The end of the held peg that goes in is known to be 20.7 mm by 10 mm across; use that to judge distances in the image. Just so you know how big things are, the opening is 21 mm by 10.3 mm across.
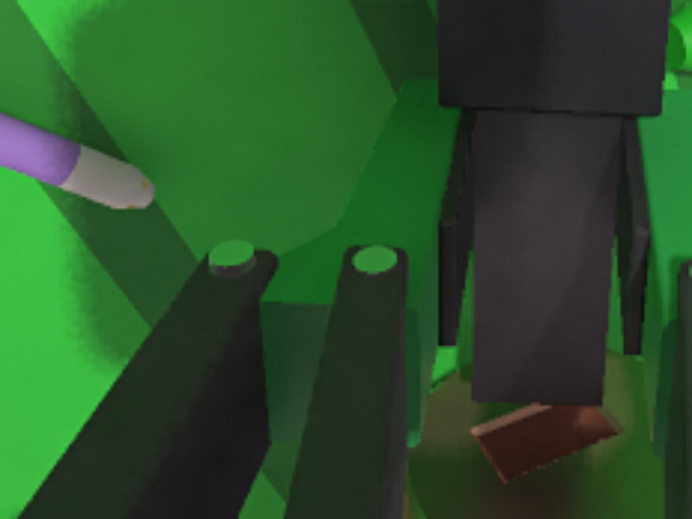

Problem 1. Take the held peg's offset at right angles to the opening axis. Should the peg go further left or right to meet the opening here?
right
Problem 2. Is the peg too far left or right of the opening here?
left
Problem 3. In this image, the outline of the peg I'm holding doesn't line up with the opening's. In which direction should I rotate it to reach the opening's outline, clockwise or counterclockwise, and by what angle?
Counterclockwise, 31°.
